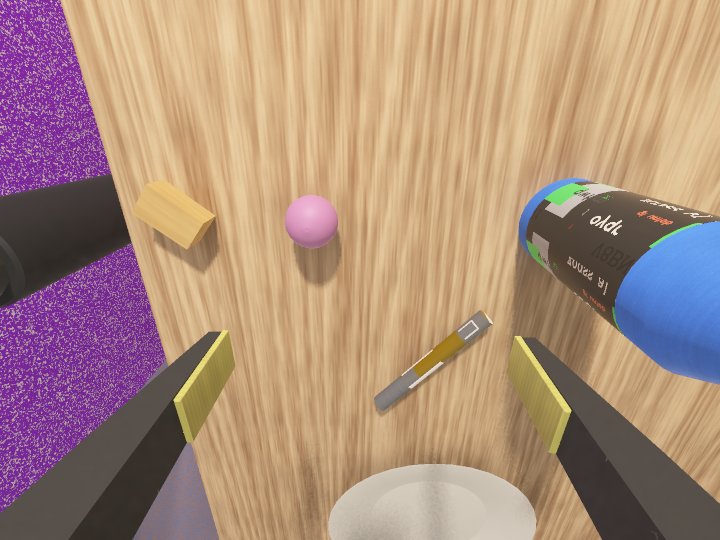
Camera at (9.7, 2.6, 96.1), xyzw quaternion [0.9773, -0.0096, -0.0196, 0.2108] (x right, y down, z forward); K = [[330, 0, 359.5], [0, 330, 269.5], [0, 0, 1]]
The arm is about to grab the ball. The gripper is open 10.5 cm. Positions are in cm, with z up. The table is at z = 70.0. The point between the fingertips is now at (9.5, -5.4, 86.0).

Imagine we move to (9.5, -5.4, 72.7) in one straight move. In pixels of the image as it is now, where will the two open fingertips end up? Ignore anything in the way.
(300, 236) and (441, 238)

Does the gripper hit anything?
Yes

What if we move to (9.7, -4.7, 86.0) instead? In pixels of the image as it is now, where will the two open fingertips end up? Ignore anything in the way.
(233, 332) and (518, 338)

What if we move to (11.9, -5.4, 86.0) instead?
(295, 348) and (576, 354)

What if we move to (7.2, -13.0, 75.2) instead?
(274, 340) and (410, 343)

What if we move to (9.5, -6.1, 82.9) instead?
(260, 319) and (482, 323)
